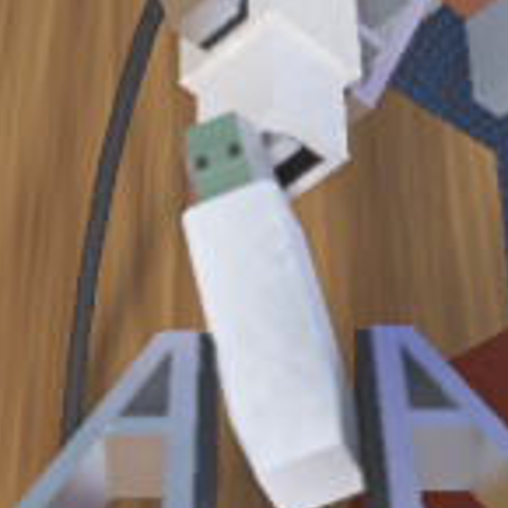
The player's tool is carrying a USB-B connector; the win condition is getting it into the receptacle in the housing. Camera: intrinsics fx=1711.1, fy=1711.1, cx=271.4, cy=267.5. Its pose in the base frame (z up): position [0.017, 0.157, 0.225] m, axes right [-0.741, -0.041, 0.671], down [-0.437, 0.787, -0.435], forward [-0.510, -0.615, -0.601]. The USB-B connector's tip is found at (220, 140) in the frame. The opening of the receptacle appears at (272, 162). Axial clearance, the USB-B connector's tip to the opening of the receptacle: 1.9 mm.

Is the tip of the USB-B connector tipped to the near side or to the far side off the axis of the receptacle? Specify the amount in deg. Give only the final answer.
0 deg
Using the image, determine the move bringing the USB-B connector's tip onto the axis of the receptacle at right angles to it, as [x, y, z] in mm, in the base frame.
[-7.5, 0.0, -0.1]
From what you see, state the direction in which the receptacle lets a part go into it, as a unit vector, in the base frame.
[0.00, -1.00, -0.09]
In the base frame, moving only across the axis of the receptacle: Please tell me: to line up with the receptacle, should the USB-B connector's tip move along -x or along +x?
-x
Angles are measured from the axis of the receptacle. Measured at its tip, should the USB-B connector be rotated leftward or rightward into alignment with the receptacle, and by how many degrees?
Rightward, 10°
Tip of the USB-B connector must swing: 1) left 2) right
2
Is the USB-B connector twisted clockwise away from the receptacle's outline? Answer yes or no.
Yes
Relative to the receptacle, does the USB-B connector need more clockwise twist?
No.
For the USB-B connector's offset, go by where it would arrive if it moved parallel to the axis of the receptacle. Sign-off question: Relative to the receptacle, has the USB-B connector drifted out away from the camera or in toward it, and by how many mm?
In toward the camera, 5 mm
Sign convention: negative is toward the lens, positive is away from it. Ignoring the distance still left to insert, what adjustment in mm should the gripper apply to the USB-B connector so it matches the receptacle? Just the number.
5
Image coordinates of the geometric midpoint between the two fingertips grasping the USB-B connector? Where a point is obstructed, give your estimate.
(285, 358)
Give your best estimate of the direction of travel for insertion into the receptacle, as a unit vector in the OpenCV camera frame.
[-0.02, -0.74, 0.67]
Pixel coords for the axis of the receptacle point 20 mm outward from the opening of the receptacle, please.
(277, 303)
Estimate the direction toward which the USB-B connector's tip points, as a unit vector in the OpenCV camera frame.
[-0.20, -0.73, 0.65]
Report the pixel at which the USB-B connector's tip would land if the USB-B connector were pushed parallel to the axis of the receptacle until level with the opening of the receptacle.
(220, 128)
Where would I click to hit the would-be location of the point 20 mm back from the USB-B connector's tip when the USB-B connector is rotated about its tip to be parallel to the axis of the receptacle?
(220, 284)
